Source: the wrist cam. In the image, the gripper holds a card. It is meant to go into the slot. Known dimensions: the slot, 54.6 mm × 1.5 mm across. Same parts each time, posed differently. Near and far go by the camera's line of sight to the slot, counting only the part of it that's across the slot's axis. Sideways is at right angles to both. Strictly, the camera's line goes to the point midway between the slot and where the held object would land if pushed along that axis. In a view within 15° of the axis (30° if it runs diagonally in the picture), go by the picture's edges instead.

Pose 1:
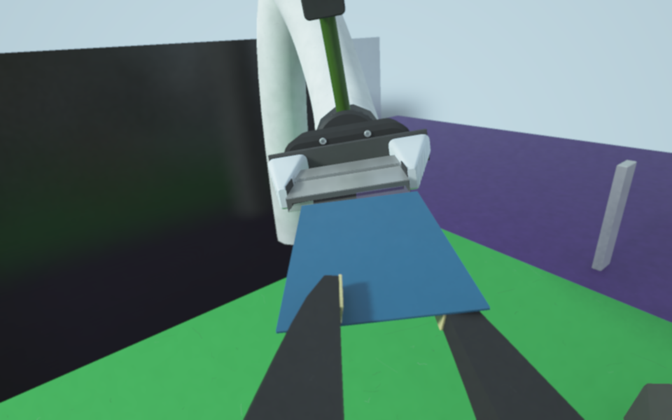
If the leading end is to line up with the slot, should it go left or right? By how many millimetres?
5 mm left
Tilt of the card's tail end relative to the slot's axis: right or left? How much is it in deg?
2 degrees right
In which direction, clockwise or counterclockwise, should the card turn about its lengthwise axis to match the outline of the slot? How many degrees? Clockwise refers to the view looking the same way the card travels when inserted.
2 degrees counterclockwise
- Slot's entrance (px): x=347, y=196
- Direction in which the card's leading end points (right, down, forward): [-0.01, -0.38, 0.92]

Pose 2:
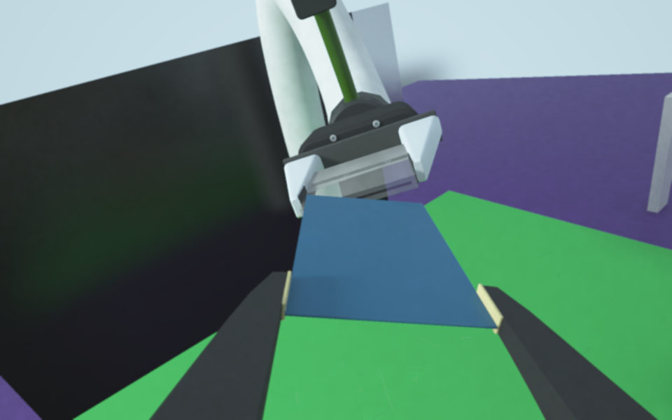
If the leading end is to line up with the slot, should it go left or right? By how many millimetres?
3 mm left
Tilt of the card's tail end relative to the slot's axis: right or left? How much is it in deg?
5 degrees right
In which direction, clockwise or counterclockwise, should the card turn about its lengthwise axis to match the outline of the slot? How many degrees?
24 degrees counterclockwise
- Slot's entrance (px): x=357, y=198
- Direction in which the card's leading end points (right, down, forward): [-0.01, -0.38, 0.92]

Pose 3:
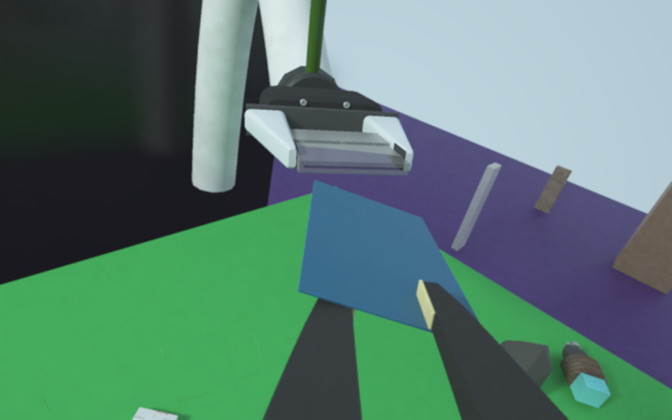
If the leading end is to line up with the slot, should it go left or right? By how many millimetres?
0 mm
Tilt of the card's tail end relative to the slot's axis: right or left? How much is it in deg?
10 degrees left
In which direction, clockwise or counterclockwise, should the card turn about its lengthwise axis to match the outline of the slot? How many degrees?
16 degrees counterclockwise
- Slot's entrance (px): x=355, y=167
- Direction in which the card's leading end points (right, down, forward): [-0.01, -0.38, 0.92]

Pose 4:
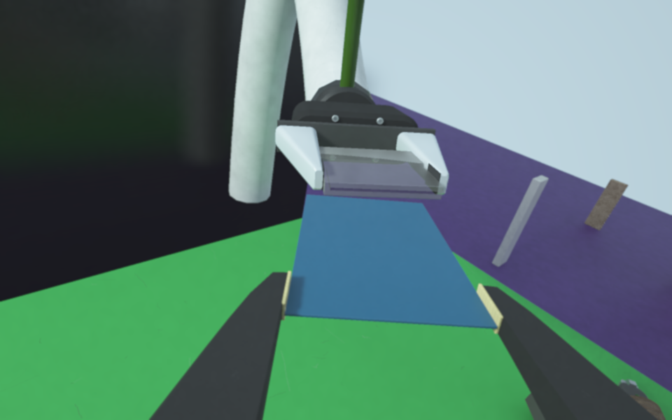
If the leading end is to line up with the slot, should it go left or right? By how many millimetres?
10 mm right
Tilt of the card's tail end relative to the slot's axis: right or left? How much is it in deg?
3 degrees left
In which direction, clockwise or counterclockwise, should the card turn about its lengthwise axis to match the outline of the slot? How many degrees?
1 degree counterclockwise
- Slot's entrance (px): x=384, y=191
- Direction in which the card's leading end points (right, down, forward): [-0.01, -0.38, 0.92]

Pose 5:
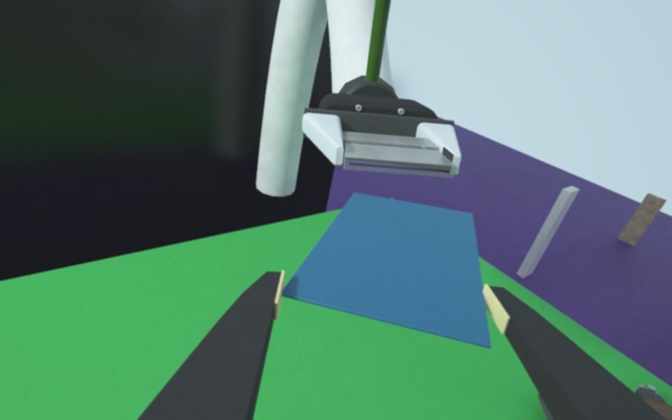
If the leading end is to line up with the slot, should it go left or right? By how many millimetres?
4 mm right
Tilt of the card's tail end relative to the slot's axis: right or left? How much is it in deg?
14 degrees left
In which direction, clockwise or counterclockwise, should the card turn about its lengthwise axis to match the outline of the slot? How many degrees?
0 degrees
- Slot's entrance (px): x=399, y=167
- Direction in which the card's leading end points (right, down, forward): [0.28, -0.36, 0.89]
